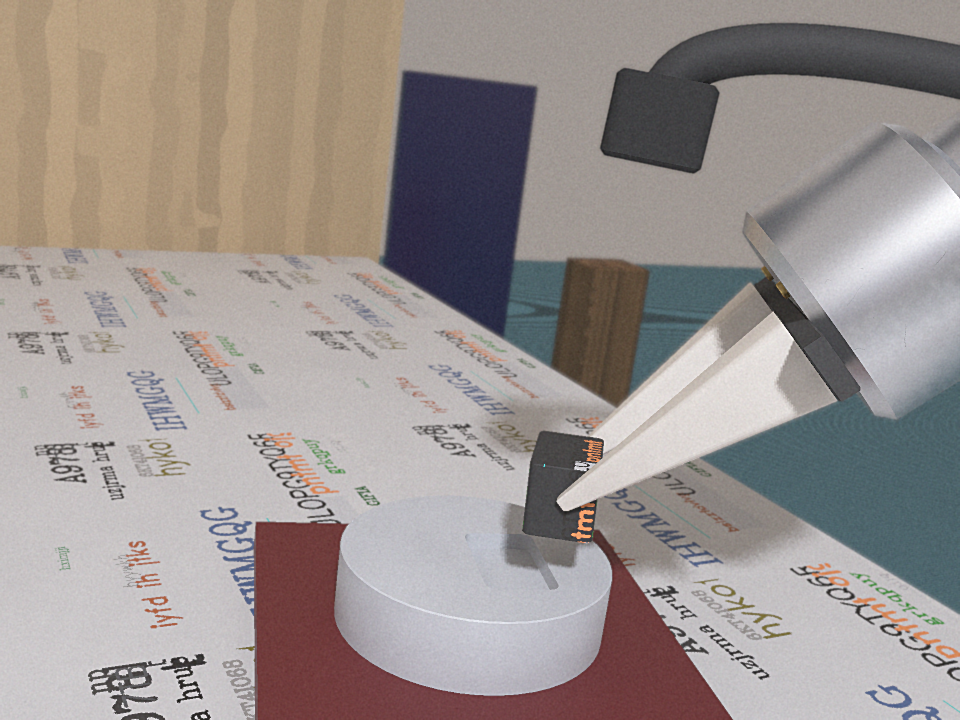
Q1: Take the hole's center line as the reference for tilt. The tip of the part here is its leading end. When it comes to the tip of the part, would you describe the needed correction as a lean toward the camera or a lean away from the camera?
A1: Away

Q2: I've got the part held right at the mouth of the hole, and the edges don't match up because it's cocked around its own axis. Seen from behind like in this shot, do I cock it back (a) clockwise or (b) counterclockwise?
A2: b

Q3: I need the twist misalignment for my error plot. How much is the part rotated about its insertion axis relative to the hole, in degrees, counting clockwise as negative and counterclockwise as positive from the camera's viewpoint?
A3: -20°

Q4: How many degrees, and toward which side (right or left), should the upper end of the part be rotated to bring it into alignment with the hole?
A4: 2° to the right

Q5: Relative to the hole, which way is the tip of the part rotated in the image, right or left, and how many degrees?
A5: Right, 2 degrees

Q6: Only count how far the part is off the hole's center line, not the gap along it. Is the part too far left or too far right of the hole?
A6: right
